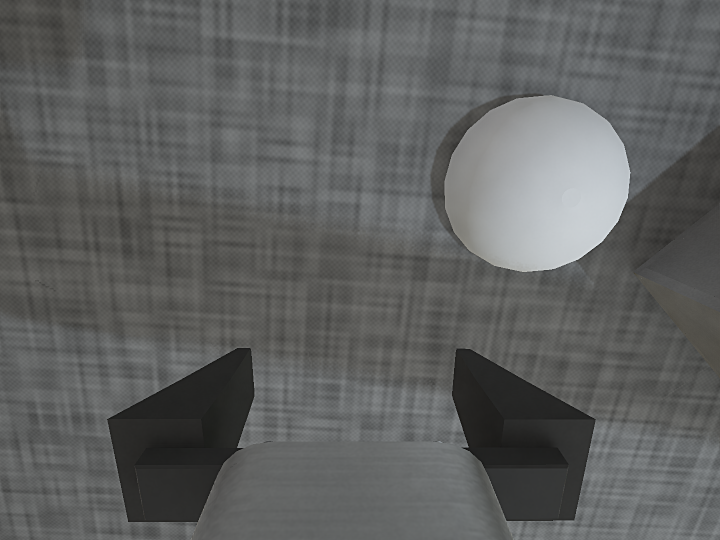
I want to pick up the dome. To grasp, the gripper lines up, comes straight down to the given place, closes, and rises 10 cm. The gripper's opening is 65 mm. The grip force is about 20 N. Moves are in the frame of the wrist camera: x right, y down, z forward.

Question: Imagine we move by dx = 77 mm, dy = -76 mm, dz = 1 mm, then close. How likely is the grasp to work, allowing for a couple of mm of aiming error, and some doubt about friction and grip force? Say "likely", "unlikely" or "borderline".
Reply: unlikely

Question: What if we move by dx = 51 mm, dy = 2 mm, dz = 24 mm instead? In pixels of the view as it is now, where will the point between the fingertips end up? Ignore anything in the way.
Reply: (488, 361)

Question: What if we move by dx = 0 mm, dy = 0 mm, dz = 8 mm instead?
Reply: (354, 366)

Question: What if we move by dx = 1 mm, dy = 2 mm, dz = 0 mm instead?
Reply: (357, 379)

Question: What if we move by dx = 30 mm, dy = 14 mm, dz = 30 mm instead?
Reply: (429, 389)
